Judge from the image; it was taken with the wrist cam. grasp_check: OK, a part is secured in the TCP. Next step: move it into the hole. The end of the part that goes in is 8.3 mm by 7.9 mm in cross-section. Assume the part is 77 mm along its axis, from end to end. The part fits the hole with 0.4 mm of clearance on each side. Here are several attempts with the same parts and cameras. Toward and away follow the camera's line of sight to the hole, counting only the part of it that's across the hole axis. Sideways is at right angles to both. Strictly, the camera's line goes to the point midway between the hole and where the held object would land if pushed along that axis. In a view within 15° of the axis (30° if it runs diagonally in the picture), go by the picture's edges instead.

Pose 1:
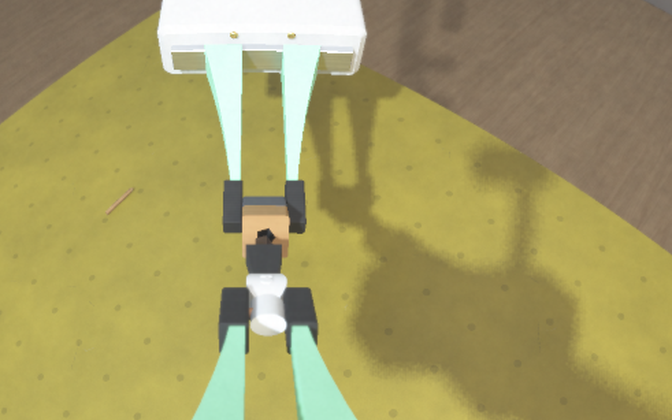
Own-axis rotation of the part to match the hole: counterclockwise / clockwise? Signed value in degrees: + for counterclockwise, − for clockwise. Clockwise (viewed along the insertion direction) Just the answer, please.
0
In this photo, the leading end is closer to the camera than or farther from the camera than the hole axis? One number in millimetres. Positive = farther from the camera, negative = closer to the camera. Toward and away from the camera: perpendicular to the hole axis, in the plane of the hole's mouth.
0.7
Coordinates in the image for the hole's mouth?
(265, 237)
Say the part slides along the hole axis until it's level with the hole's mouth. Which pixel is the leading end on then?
(263, 238)

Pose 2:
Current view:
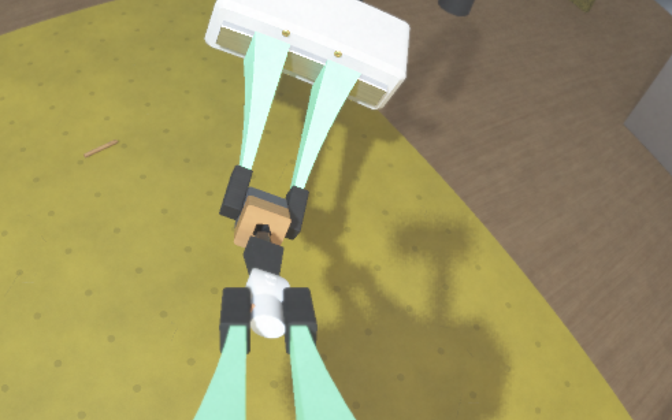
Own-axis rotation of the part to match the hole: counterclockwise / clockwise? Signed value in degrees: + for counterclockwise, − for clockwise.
0
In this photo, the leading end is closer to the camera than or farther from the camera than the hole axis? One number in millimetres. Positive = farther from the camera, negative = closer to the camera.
-0.3
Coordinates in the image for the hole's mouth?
(262, 231)
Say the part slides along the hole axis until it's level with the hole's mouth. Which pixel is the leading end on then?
(262, 231)

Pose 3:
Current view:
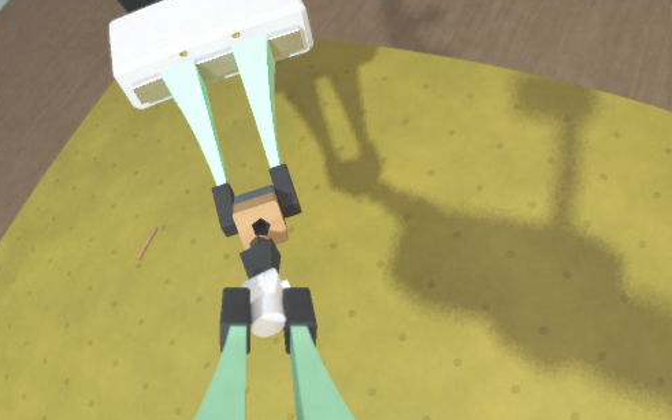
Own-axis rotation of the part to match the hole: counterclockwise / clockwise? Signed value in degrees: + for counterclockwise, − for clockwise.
-8
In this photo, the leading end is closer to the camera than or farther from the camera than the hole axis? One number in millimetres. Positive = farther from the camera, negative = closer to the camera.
4.0
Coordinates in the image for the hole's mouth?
(261, 227)
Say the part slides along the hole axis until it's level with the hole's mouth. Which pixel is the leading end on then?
(258, 235)

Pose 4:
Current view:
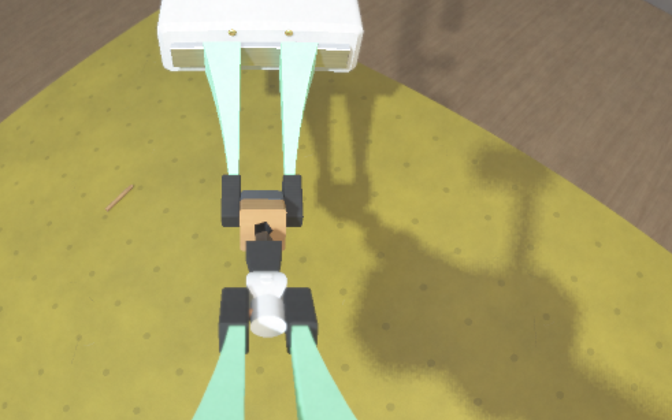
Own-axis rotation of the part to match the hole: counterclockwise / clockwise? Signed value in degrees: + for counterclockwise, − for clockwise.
0
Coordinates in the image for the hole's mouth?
(262, 230)
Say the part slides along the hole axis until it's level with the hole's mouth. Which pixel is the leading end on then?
(262, 230)

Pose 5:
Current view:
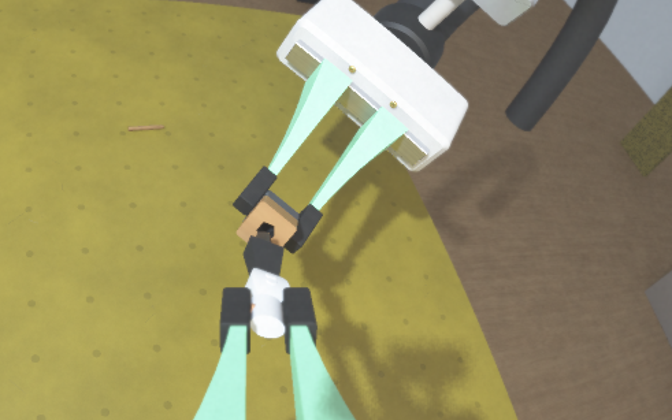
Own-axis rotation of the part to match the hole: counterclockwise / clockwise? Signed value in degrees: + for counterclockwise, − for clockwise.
-16
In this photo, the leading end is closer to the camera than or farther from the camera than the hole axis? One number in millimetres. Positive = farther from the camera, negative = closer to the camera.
-0.1
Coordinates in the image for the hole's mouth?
(266, 231)
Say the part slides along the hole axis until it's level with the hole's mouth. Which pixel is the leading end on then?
(266, 230)
